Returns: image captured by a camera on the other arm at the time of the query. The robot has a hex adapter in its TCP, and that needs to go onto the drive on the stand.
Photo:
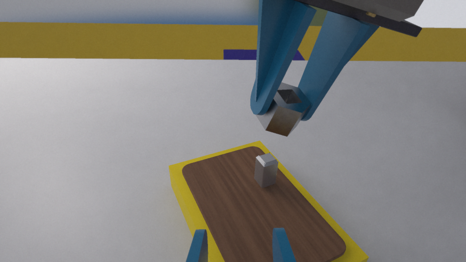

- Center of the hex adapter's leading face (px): x=275, y=120
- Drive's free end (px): x=267, y=157
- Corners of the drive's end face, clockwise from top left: x=257, y=155, x=269, y=151, x=277, y=159, x=264, y=163
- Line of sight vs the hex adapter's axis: 52.6 degrees
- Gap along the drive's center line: 31 mm
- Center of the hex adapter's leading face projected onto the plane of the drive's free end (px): x=271, y=156
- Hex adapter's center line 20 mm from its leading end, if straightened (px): x=279, y=94

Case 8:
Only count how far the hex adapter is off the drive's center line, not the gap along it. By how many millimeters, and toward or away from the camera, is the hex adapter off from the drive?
3 mm away from the camera.

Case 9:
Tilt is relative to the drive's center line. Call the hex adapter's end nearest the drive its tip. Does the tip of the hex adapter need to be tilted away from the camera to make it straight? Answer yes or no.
no

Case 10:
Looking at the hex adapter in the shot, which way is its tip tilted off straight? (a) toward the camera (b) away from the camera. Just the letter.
b

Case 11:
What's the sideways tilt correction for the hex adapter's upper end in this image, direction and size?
Left, 17.1°

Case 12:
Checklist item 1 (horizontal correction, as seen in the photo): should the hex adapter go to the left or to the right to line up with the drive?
Left

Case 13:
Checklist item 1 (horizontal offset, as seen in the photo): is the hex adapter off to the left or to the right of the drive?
Right
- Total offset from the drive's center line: 4 mm
